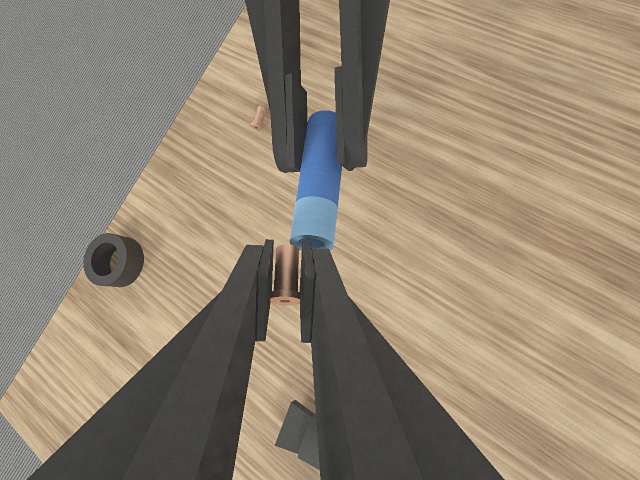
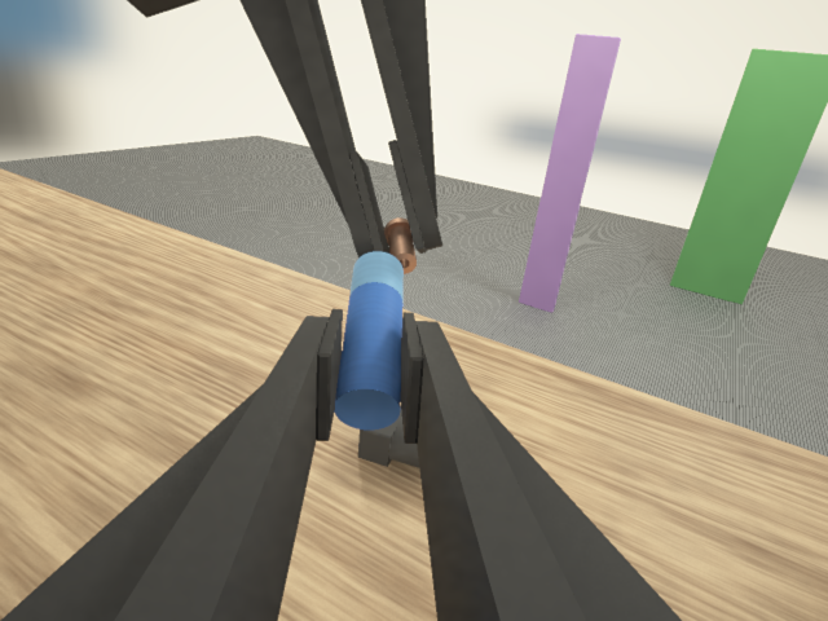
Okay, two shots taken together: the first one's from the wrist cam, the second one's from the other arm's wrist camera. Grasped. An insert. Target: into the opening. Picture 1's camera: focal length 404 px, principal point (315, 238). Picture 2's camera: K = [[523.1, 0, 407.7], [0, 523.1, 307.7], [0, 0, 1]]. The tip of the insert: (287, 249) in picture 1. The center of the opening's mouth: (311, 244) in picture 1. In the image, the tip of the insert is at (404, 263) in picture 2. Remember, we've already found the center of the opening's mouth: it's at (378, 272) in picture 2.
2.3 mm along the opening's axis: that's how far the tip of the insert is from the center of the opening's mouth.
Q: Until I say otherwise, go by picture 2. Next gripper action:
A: Swing the insert's back end 5° to the right, pivoting on its tip. Shift the insert 7 mm to the left and 2 mm away from the viewer. Then guide it straight in.
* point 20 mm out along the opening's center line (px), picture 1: (303, 309)
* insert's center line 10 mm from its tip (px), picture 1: (286, 280)
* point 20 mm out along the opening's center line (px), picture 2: (381, 231)
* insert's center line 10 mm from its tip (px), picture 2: (401, 243)
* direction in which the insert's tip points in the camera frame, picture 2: [0.09, 0.65, -0.76]
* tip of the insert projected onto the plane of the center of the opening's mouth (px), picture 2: (403, 268)
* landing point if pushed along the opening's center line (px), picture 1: (288, 242)
